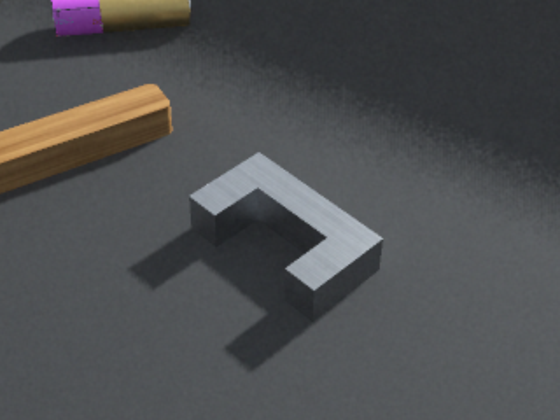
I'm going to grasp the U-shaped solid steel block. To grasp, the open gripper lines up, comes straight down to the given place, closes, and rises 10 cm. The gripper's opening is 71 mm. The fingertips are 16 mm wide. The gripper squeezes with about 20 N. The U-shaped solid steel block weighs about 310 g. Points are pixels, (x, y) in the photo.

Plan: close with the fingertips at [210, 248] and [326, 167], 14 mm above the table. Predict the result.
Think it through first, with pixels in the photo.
Way in: clear.
The fingers overlap it by 6 mm from their tips.
Width at the pads: 32 mm
Once gripped, the pads press on it head-on.
Weight: about 310 g
Center of mass: [291, 228], 16 mm horizontally from the middle of where it's gripped
The pads can hold that.
Answer: It's held firmly, and lifts cleanly.
